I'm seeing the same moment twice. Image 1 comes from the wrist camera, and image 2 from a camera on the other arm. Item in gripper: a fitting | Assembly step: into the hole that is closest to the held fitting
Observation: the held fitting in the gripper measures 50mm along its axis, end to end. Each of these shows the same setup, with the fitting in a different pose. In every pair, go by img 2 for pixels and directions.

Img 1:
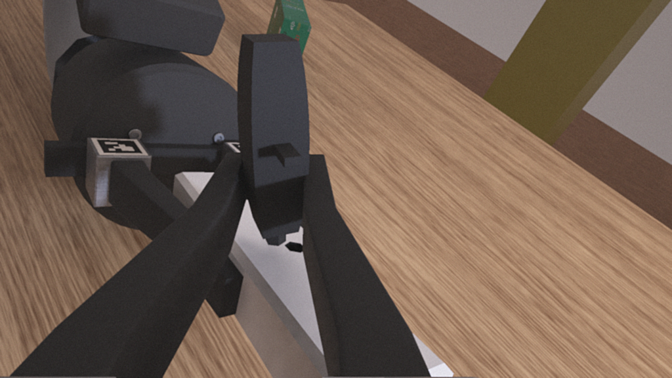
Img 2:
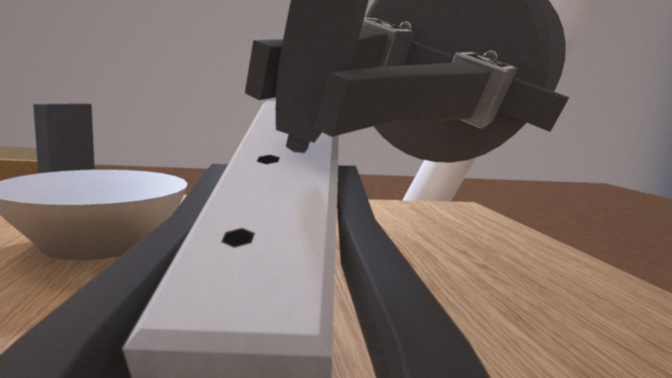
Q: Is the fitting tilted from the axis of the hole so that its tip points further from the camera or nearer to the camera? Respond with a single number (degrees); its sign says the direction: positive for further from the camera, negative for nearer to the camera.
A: 2
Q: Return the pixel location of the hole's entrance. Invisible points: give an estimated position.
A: [268, 159]

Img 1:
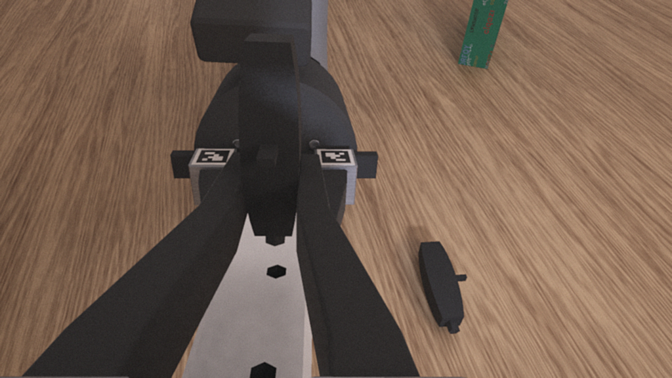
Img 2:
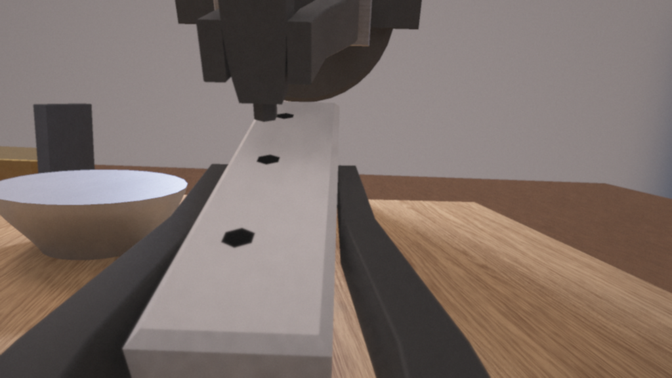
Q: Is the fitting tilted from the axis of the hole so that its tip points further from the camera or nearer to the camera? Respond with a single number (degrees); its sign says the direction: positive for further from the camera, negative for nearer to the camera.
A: 0
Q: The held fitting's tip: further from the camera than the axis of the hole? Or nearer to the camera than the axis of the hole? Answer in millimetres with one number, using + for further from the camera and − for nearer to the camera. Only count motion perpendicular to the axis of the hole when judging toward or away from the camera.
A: 0.0
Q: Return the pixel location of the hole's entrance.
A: [268, 159]
